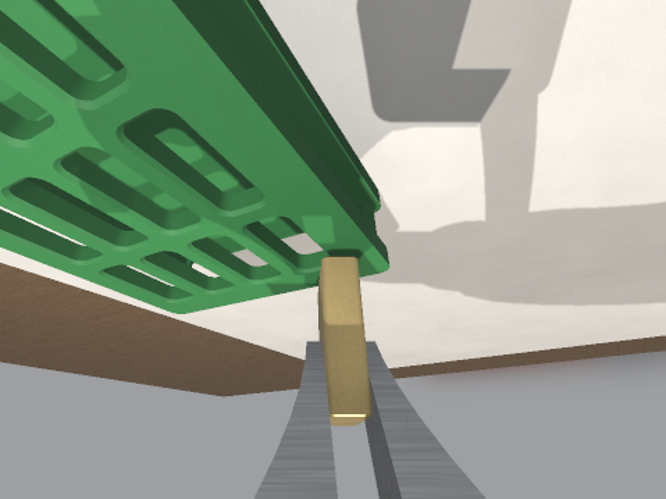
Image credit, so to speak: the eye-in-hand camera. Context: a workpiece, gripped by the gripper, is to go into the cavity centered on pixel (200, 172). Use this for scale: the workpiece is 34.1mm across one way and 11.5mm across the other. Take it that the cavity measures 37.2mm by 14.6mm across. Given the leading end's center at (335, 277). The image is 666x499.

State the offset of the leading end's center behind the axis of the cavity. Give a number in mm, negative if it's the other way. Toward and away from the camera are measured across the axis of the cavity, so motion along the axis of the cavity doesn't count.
50.0
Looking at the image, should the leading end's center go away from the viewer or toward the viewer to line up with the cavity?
Toward
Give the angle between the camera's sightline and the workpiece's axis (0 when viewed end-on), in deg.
67
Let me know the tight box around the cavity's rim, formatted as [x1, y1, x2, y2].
[122, 113, 262, 214]
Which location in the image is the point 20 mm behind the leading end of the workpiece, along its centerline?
(339, 335)
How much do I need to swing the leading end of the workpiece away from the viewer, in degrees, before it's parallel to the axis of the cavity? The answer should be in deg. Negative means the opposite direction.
0
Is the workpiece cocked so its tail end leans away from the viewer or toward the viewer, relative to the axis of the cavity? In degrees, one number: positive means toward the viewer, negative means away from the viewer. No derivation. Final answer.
0
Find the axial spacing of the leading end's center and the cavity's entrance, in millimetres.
4.5
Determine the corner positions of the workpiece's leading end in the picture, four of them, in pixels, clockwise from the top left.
(323, 256), (356, 256), (345, 294), (319, 294)
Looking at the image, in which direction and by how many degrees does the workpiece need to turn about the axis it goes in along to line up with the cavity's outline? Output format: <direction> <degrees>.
counterclockwise 29
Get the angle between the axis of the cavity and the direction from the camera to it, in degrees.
52
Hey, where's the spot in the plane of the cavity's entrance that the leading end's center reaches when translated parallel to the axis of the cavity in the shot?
(335, 265)
